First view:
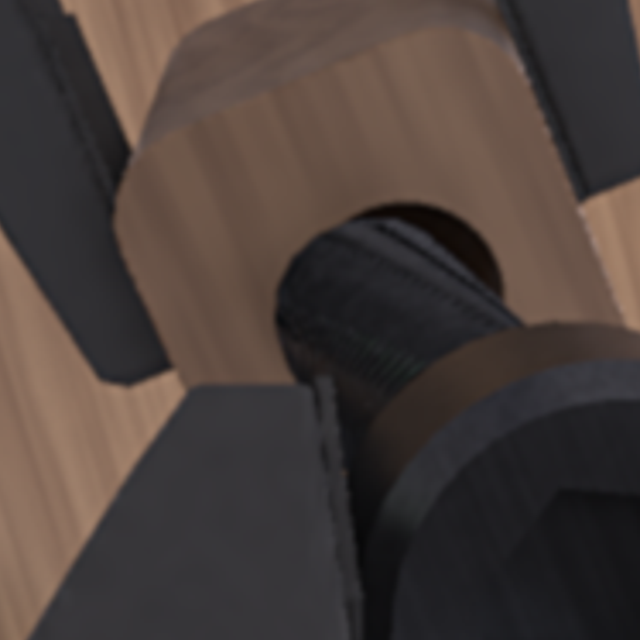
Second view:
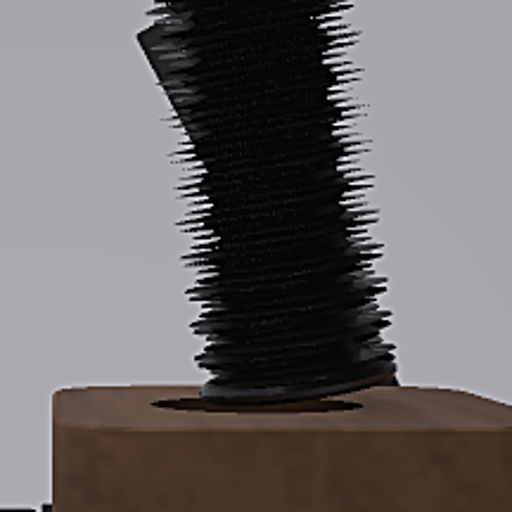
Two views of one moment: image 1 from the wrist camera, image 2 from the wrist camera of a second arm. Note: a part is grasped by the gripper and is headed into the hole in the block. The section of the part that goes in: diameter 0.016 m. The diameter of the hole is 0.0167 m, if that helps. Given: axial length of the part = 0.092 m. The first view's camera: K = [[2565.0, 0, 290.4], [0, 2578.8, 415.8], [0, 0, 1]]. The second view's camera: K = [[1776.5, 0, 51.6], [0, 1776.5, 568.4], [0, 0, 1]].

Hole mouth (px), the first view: (404, 299)
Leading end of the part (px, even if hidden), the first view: (366, 311)
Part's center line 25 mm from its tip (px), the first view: (410, 366)
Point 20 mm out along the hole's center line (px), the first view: (410, 369)
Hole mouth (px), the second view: (256, 404)
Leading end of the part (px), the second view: (298, 388)
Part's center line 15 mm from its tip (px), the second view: (274, 195)
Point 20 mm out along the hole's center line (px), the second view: (261, 144)
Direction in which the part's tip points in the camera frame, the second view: [0.15, 0.96, 0.22]
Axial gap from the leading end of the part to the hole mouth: 1.3 mm
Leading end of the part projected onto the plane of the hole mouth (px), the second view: (298, 405)
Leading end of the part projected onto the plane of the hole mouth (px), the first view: (366, 307)

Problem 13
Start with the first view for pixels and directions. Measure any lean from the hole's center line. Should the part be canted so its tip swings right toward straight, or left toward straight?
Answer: Right

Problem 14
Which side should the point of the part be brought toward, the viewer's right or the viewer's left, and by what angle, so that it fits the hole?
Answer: The viewer's right, 7°

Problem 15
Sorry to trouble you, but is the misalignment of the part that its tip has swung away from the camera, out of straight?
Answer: Yes

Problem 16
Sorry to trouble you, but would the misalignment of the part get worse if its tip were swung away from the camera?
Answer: Yes

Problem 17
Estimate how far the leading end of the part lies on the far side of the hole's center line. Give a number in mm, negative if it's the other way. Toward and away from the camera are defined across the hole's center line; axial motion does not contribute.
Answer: 0.5

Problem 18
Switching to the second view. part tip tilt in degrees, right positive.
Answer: 8

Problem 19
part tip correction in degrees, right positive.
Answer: -8
